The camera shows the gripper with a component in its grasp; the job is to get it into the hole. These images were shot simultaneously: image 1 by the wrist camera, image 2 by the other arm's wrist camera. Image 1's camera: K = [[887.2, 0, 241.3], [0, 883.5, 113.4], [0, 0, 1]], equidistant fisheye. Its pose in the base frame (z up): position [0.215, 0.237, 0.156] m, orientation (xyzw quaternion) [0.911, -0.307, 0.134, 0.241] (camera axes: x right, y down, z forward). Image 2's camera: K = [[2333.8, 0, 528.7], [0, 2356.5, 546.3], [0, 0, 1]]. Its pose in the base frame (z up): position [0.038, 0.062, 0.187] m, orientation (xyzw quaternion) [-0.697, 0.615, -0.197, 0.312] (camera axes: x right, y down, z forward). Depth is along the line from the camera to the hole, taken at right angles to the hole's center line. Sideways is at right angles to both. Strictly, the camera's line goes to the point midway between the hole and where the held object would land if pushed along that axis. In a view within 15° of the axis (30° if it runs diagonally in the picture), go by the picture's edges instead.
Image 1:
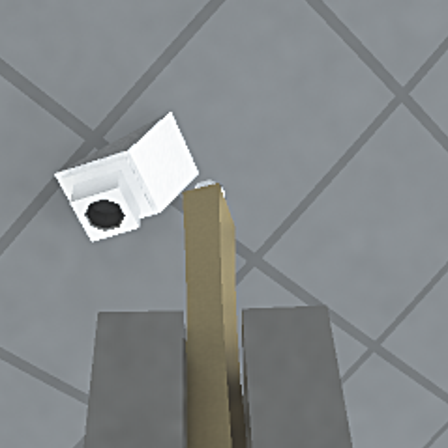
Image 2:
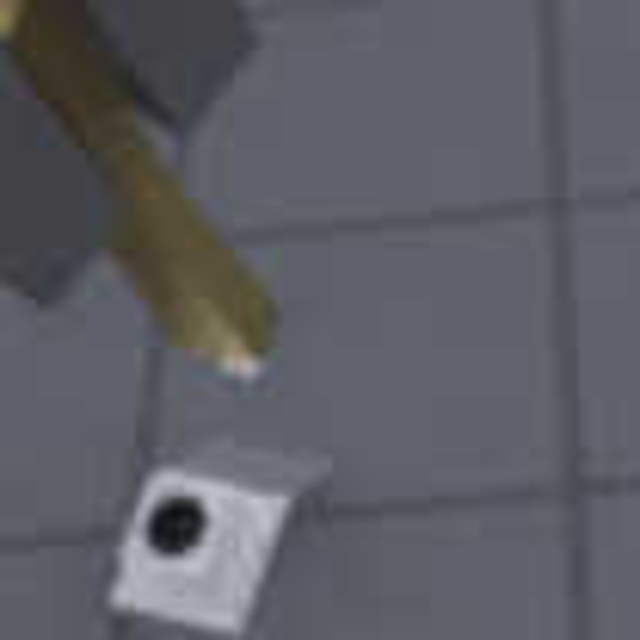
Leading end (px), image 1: [208, 192]
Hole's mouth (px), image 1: [104, 215]
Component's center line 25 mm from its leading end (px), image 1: [211, 280]
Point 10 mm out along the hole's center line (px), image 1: [100, 247]
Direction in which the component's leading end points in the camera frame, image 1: [-0.05, -0.50, 0.86]
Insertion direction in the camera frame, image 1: [-0.05, -0.50, 0.86]
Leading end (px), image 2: [247, 351]
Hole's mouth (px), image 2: [175, 525]
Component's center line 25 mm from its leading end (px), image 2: [161, 239]
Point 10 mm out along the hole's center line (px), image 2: [140, 488]
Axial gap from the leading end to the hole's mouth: 1.0 mm
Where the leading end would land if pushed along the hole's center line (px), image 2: [251, 355]
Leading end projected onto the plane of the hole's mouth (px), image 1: [208, 189]
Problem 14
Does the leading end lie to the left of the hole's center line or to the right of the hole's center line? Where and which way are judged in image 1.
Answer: Right
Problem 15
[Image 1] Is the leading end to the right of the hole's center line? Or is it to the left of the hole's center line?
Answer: Right
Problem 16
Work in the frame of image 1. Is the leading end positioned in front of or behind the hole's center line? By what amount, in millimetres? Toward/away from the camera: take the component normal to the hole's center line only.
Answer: In front, 7.5 mm
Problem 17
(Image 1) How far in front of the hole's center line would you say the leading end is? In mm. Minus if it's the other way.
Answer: 7.5
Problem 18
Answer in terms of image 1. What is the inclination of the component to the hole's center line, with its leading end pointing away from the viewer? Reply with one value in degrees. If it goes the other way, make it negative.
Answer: 0
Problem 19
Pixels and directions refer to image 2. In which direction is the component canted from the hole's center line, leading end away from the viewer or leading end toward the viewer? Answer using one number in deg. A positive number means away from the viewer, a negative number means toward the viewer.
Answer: 0
